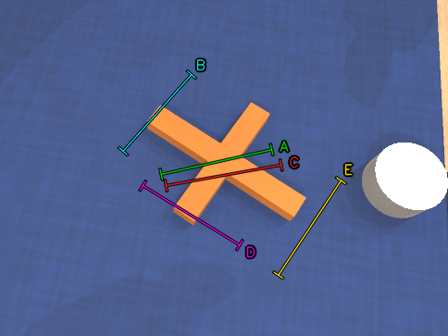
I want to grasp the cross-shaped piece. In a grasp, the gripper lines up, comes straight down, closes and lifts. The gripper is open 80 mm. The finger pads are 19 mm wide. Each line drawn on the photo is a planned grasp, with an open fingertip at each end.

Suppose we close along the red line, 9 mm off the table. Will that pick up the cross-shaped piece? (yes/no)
yes
